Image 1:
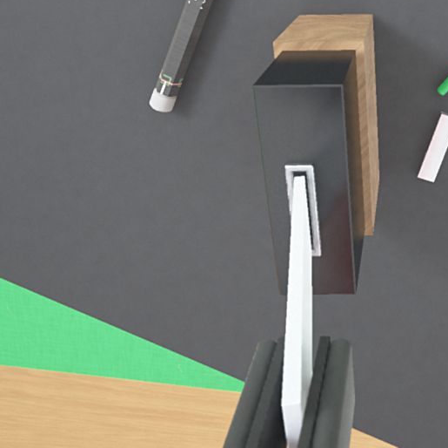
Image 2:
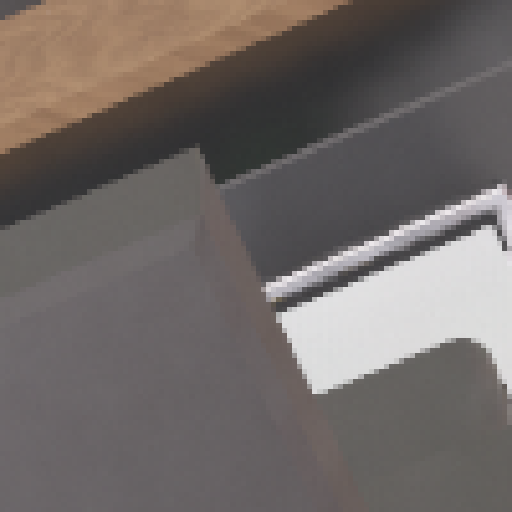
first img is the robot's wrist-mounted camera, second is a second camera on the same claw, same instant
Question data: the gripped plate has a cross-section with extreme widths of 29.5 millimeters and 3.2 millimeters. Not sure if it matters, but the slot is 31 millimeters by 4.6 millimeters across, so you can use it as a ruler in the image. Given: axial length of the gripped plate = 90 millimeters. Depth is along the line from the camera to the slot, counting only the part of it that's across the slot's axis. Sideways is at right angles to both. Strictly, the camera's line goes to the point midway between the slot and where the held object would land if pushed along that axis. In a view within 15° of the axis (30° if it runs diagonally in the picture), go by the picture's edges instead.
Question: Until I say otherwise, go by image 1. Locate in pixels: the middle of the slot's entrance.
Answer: (303, 213)
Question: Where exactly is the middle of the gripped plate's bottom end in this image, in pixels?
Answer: (303, 215)
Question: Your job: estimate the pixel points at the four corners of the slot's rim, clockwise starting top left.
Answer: (292, 172), (306, 172), (313, 251), (300, 251)
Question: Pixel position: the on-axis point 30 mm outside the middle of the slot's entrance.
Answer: (284, 266)
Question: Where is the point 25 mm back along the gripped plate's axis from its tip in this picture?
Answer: (302, 259)
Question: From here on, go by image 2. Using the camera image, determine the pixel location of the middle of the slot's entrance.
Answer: (365, 290)
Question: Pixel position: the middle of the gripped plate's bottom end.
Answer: (365, 294)
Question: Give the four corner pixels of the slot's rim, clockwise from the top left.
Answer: (220, 328), (494, 213), (511, 251), (238, 366)
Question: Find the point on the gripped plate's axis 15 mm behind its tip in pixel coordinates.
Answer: (371, 332)
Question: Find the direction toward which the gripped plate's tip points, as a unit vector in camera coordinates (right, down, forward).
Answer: [0.07, -0.07, 0.99]
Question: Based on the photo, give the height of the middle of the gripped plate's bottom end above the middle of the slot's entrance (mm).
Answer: 1.4 mm
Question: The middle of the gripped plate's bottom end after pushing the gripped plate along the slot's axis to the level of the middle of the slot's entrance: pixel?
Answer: (364, 288)
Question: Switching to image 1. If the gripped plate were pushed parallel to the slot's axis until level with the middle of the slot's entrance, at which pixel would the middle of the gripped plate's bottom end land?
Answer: (303, 213)
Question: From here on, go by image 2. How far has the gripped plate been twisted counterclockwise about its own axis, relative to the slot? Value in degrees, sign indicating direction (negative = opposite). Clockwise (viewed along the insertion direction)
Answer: -0.2
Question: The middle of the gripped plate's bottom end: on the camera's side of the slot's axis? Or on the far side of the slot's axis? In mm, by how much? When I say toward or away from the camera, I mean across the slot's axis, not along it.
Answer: camera's side, 0.2 mm
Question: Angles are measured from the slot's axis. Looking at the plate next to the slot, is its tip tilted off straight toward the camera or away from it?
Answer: Its tip is tilted off away from the camera.
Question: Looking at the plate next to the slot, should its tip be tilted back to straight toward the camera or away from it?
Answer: Its tip should be tilted back toward the camera.
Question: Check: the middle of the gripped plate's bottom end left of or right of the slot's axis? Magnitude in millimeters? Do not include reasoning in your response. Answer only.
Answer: 0.0 mm
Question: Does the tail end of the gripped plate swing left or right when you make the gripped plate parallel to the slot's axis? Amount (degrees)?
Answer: right, 1.2 degrees
